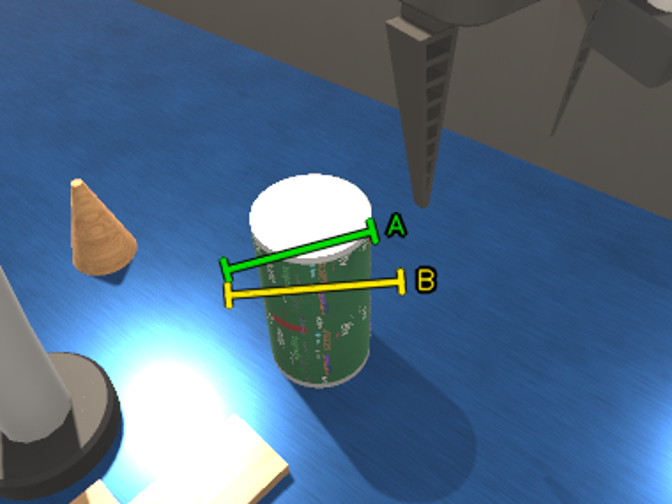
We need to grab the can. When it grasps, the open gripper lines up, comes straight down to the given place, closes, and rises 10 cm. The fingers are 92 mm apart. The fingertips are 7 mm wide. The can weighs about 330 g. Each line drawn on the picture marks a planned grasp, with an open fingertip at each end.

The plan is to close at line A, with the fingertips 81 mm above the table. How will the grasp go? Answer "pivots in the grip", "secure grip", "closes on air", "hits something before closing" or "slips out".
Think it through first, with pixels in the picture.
Open fingertips: (226, 270) and (372, 231)
Way in: clear.
The fingers overlap it by 41 mm from their tips.
Width at the pads: 63 mm
Once gripped, the pads press on it about 15° from head-on.
Weight: about 330 g
Center of mass: (316, 286), 14 mm horizontally from the middle of where it's gripped
The pads can hold that.
Answer: secure grip
